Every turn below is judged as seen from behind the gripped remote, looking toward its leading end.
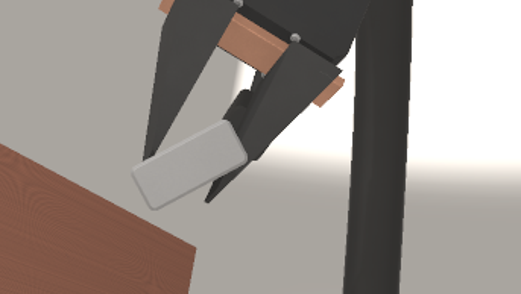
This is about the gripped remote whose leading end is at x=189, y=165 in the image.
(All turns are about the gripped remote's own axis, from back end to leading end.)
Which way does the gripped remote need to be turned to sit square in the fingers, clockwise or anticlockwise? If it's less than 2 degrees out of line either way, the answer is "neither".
clockwise

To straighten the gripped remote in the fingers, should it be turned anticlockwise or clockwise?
clockwise
